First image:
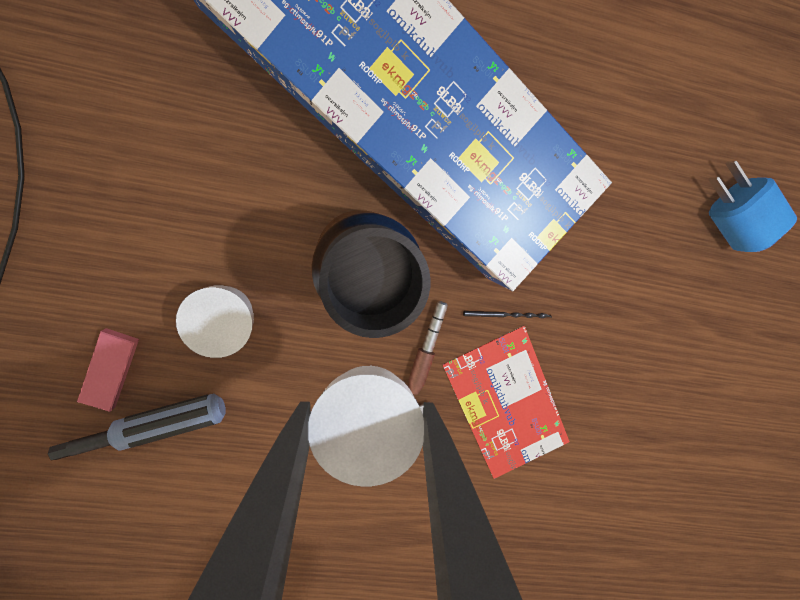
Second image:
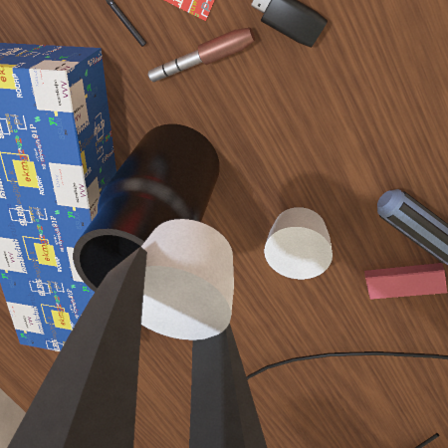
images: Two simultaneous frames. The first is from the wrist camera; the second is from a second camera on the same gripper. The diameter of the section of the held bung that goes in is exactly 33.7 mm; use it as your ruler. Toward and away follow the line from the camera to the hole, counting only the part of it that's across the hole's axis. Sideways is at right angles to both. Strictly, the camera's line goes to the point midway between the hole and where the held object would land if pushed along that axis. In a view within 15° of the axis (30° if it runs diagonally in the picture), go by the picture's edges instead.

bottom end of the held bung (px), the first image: (368, 405)
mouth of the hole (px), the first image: (375, 284)
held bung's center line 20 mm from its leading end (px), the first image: (366, 427)
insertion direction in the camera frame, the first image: [-0.14, -0.21, 0.97]
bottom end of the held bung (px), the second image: (191, 250)
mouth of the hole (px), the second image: (119, 269)
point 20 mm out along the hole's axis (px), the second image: (99, 305)
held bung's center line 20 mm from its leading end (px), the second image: (175, 297)
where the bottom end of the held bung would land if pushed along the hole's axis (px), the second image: (198, 230)
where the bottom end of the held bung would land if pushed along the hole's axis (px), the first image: (366, 392)
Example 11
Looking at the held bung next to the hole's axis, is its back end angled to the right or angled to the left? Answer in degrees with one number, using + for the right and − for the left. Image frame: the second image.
3
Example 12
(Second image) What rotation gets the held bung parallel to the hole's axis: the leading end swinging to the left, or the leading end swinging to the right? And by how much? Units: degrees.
right, 3°
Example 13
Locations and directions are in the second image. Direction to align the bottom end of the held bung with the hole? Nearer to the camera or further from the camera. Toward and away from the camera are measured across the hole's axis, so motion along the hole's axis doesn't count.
further
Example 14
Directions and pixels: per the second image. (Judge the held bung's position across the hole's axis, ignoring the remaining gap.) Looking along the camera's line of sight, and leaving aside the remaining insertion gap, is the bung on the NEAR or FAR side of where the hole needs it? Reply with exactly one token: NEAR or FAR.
NEAR
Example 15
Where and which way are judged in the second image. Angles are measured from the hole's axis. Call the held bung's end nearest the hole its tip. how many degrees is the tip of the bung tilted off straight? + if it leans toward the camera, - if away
+7°
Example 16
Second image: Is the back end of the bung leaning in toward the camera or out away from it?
away
